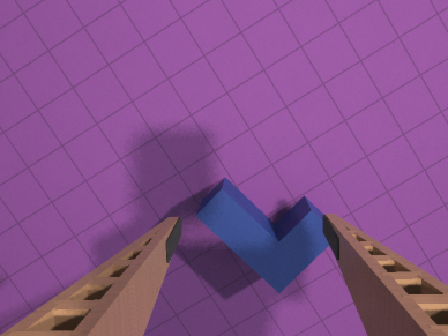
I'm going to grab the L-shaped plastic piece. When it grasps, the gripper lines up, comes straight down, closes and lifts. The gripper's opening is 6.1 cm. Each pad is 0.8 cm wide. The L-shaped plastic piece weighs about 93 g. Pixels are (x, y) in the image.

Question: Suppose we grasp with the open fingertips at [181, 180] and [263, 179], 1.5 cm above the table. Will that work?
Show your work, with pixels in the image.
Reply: Way in: clear.
The fingers overlap it by 1.8 cm from their tips.
They only catch its edge, so the first finger pushes it aside.
Answer: No
